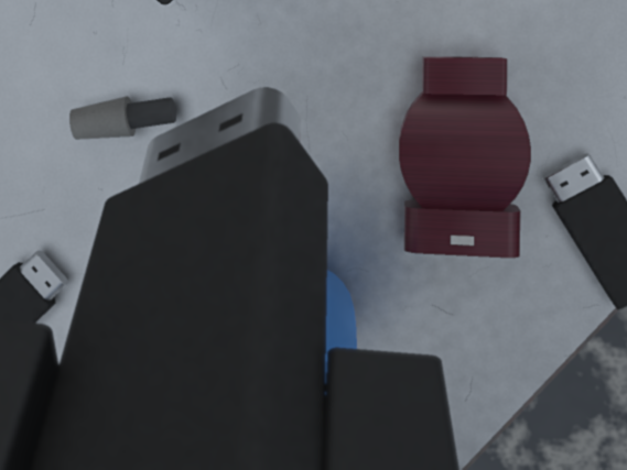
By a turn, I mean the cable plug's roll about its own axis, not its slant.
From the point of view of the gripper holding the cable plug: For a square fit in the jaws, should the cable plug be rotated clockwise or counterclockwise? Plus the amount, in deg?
31 deg clockwise
